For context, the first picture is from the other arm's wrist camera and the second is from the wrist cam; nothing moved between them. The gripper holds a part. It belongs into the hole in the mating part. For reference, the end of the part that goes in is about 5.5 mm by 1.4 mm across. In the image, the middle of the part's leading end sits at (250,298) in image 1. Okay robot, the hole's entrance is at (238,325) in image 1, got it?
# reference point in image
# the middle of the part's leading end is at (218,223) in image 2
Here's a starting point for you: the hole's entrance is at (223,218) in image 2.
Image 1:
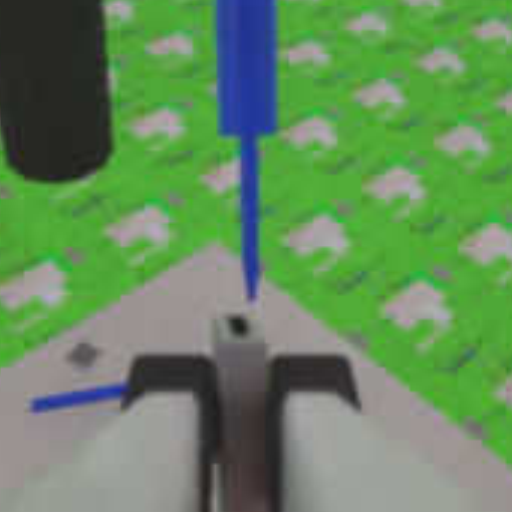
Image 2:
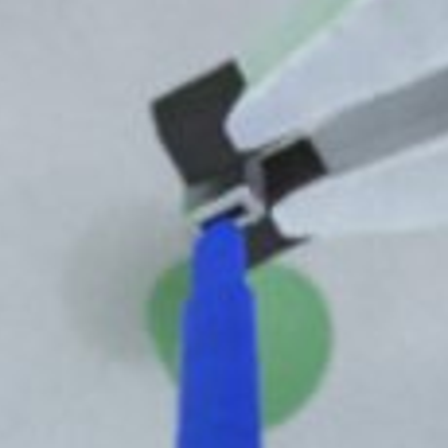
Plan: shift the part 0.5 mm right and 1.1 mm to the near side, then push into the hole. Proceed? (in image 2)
Not yet. That move goes the wrong way. Roll the part 3° counterclockwise, as seen from its back end. Move the part 0.5 mm right and 1.1 mm to the far side. Then push it straight in.
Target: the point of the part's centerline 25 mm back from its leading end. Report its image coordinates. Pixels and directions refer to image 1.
(246,23)
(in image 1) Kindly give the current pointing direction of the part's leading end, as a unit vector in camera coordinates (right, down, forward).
[0.02, 0.97, 0.24]
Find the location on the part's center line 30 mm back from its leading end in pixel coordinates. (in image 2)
(218,405)
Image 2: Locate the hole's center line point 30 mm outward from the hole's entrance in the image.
(224,394)
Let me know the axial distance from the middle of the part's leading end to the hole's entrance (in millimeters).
2.6 mm
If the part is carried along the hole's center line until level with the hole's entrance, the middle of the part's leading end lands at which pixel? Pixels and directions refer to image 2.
(218,211)
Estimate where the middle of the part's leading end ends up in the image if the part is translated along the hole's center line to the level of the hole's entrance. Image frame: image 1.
(251,325)
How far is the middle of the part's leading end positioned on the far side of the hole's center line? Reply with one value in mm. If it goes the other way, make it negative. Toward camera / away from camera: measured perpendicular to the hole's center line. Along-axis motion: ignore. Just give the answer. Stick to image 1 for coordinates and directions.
0.0
